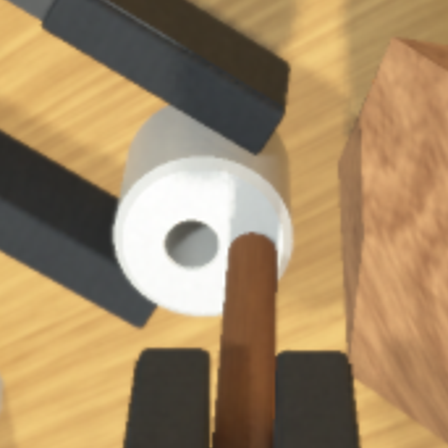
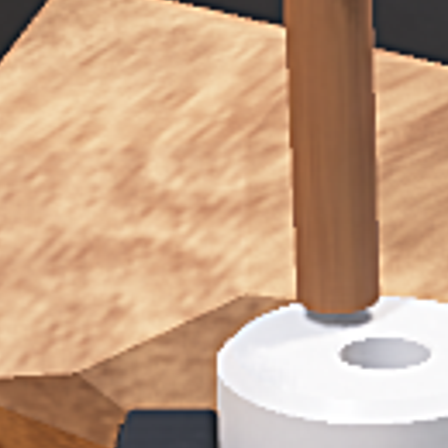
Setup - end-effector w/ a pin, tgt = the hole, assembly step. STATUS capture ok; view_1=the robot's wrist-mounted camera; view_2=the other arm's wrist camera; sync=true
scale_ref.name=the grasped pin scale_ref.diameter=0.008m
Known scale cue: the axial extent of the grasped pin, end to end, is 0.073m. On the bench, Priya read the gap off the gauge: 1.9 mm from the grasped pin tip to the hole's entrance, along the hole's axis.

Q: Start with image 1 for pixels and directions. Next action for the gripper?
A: Swing the pin's tail end 2° away from the camera, pivoting on its tip. Shift the pin 10 mm left. Then slide it straight in.
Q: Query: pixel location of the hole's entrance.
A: [192, 245]
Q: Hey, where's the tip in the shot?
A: [252, 255]
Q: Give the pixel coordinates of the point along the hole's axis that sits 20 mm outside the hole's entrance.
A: [186, 307]
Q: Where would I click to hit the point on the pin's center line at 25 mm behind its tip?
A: [248, 329]
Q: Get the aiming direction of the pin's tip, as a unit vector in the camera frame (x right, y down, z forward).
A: [0.00, -0.43, 0.90]
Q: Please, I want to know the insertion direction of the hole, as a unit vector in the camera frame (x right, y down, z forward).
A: [-0.02, -0.46, 0.89]
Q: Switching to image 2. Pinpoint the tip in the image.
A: [338, 297]
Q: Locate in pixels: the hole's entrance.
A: [384, 350]
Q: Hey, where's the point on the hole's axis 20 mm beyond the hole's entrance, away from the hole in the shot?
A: [385, 143]
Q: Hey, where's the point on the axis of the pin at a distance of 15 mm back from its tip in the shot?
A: [333, 149]
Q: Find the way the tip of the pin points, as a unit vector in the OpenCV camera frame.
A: [0.03, 0.92, 0.38]
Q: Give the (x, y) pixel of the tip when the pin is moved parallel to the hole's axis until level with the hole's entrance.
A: [338, 316]
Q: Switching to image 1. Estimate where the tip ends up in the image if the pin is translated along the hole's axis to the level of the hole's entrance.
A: [252, 249]
